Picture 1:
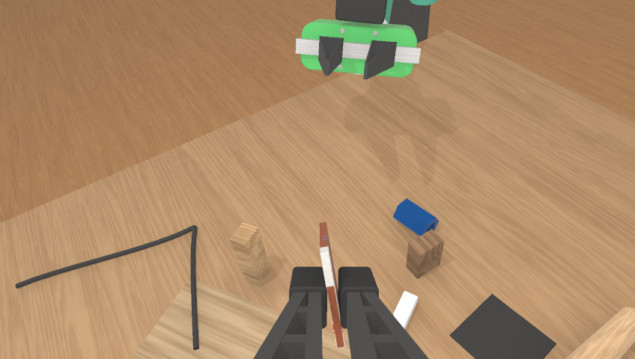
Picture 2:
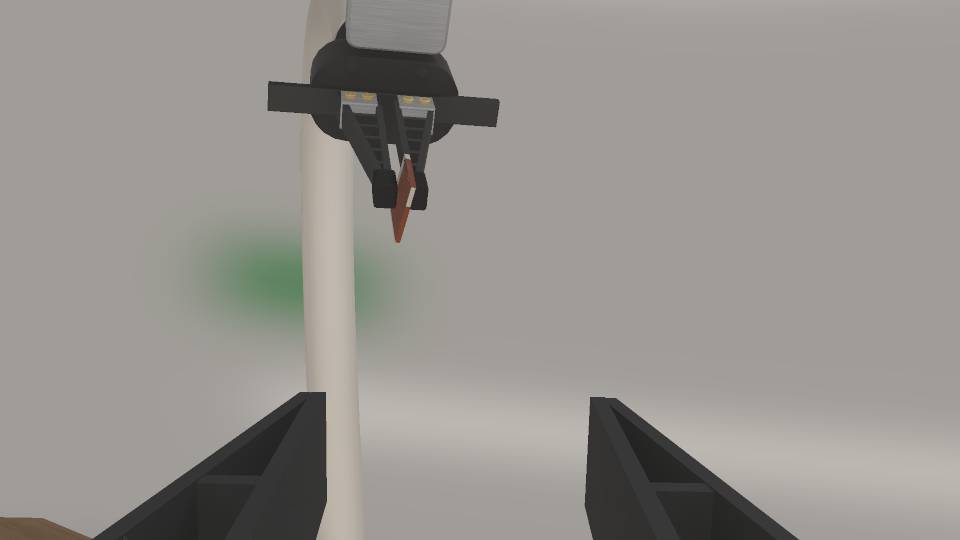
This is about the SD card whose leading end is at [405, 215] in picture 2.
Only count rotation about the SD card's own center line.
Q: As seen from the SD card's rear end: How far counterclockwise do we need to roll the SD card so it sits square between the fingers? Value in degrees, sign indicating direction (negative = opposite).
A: -10
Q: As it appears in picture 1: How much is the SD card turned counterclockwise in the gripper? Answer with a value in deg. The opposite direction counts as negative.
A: 10
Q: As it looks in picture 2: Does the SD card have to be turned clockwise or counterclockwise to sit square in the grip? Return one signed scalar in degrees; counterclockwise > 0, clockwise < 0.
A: 10
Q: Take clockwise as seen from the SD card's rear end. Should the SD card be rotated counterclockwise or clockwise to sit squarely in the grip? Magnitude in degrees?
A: Clockwise, 10°
